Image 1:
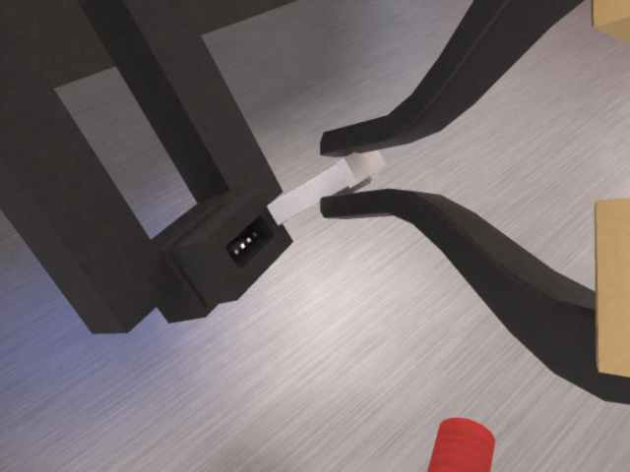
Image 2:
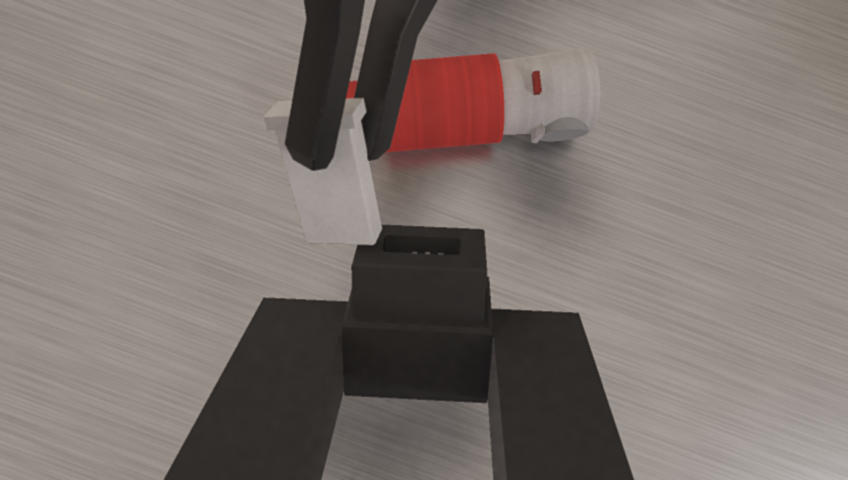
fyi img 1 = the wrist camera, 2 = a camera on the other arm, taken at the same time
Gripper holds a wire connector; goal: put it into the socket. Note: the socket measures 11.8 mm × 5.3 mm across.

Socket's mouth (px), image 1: (250, 241)
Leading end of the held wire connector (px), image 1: (286, 207)
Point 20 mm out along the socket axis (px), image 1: (327, 218)
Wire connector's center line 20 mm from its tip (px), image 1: (361, 163)
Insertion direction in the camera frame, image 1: [-0.71, 0.19, 0.68]
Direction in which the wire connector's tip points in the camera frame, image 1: [-0.71, 0.36, 0.60]
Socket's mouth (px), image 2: (421, 244)
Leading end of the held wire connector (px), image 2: (344, 236)
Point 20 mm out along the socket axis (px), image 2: (424, 117)
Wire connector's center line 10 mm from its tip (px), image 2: (330, 179)
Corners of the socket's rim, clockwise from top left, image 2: (384, 234), (460, 238), (460, 255), (380, 251)
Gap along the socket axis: 1 mm
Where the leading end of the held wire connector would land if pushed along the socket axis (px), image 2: (344, 242)
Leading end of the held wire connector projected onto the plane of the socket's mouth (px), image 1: (282, 208)
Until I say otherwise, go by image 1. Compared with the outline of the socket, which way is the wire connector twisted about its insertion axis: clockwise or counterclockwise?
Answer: It's twisted clockwise.
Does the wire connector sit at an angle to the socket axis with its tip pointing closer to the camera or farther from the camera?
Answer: Closer
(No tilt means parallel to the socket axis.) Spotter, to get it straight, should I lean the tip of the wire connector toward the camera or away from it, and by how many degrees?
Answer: Away from the camera, 6°
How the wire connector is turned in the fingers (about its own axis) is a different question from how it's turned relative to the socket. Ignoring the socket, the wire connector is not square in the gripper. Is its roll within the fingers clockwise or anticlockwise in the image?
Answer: Anticlockwise
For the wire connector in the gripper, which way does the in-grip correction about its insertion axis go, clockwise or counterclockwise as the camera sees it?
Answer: clockwise
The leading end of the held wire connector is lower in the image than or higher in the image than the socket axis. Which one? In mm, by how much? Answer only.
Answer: Higher, 4 mm
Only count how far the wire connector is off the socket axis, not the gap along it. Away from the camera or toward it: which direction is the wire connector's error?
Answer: Away from the camera.
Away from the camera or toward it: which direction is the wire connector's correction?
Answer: Toward the camera.
